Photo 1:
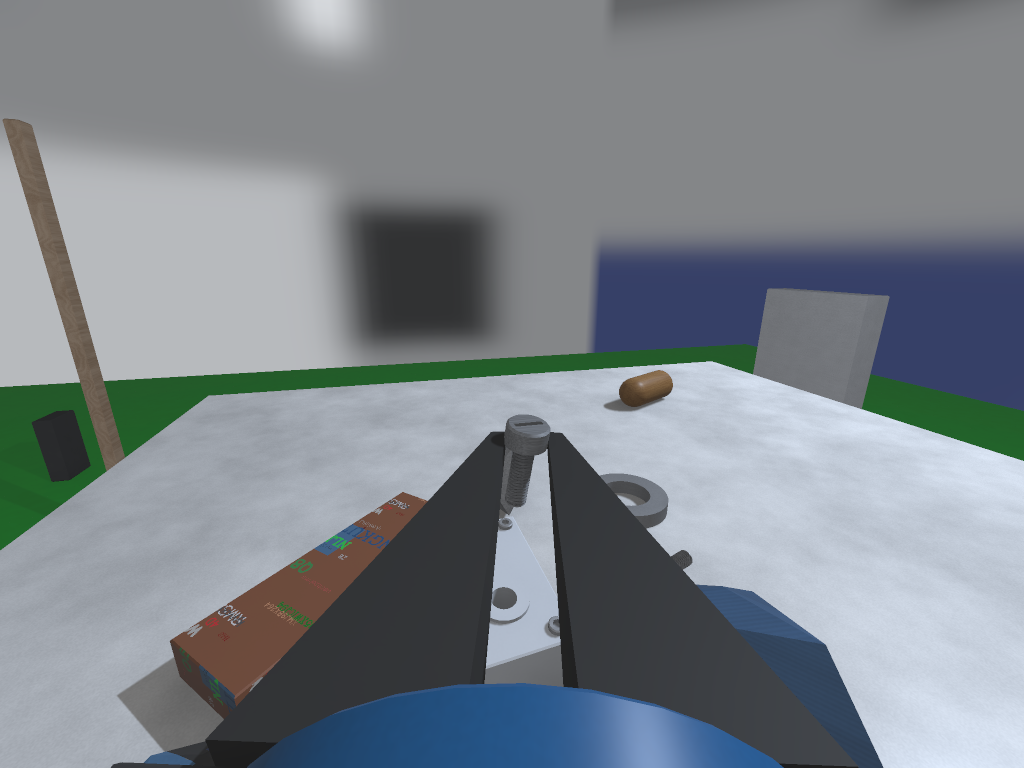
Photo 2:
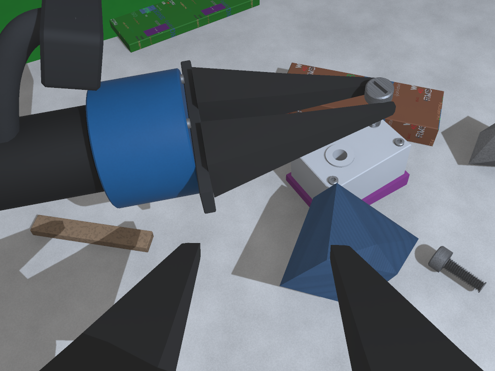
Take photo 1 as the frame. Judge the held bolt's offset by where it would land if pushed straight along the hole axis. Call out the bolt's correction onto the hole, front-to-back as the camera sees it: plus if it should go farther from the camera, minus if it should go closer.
-18.2 mm
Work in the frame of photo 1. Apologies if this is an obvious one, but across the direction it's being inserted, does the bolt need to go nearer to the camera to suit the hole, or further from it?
nearer
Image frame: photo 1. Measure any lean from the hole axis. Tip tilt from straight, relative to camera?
2° away from the camera.
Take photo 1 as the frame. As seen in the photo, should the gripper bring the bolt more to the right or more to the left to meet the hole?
It should bring it more to the left.
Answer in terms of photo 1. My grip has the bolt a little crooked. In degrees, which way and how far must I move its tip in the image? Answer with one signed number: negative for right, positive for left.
-6°
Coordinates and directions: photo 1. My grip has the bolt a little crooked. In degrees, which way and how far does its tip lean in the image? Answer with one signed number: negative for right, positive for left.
6°
